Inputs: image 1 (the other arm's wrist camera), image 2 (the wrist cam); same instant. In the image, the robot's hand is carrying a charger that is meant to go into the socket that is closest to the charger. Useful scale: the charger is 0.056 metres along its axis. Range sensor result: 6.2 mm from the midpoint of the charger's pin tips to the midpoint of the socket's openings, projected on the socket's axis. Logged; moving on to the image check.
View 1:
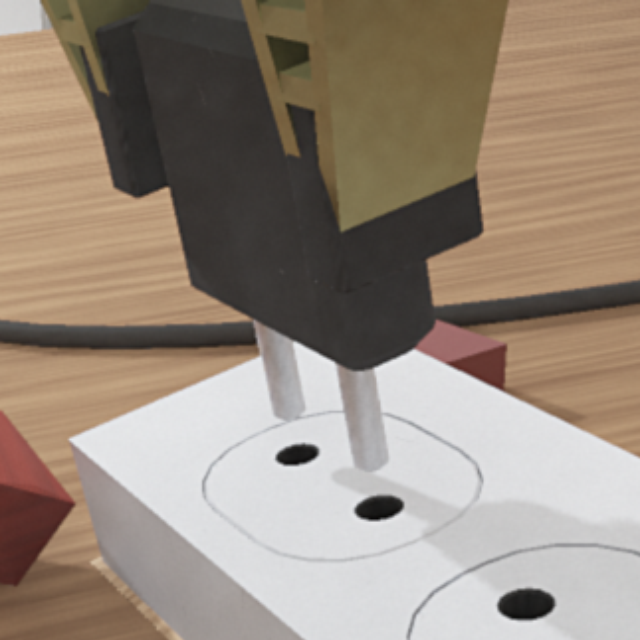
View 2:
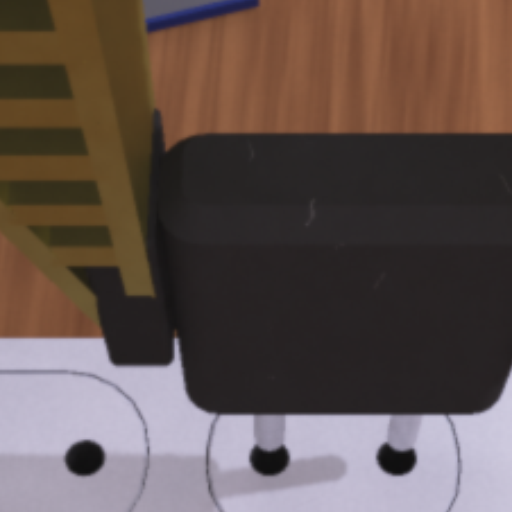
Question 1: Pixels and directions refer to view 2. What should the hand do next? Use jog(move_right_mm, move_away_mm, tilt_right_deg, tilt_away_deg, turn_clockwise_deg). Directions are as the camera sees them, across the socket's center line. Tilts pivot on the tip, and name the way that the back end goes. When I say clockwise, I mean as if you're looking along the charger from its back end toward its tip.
jog(0.0, 0.1, 0, 0, 0)

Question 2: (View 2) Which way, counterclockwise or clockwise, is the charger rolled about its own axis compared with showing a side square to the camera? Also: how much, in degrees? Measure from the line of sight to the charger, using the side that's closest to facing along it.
7° counterclockwise
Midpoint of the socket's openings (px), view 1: [336, 480]
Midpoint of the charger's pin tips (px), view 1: [329, 438]
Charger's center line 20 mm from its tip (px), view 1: [302, 296]
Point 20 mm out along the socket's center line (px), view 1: [311, 342]
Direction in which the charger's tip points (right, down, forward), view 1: [0.26, 0.85, 0.46]
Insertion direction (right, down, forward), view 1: [0.26, 0.85, 0.46]
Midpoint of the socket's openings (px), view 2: [333, 457]
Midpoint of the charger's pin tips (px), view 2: [335, 438]
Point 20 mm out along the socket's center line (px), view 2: [340, 390]
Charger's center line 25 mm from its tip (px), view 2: [346, 344]
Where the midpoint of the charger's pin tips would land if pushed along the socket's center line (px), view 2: [333, 458]
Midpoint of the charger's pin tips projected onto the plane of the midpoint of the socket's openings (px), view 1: [336, 479]

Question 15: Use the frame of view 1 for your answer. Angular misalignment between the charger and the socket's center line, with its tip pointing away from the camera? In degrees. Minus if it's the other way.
0

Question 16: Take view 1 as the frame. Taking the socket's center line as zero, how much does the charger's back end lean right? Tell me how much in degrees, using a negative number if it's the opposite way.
0
